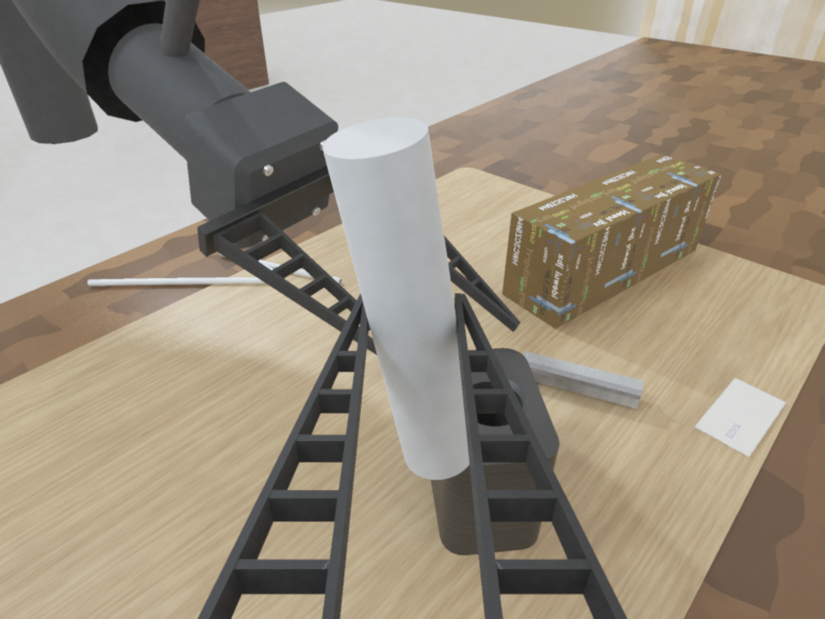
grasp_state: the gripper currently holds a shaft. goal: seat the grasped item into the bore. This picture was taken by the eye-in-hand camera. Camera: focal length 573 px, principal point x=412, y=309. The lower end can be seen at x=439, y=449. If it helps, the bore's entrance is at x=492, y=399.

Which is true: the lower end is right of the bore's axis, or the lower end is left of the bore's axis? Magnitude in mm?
Left, 18.4 mm
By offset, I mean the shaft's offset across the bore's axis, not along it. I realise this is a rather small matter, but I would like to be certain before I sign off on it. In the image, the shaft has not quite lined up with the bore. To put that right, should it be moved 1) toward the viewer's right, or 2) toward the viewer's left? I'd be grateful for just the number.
1
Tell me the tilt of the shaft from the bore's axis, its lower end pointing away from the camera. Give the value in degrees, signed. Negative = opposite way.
+1.5
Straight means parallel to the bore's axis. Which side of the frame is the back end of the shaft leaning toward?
Left
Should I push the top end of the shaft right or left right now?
Right
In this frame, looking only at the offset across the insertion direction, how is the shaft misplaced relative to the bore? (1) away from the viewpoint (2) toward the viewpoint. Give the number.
2
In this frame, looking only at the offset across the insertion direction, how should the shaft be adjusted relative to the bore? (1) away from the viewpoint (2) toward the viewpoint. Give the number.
1
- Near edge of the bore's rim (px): x=491, y=422
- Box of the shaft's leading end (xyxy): [404, 422, 474, 479]
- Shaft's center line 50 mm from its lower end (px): x=417, y=343
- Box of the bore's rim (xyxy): [460, 378, 523, 423]
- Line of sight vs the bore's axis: 45.1°
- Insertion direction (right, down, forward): [0.00, 0.80, 0.60]
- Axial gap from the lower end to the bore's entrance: 11.4 mm
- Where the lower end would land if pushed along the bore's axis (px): x=438, y=470
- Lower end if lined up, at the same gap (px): x=494, y=379
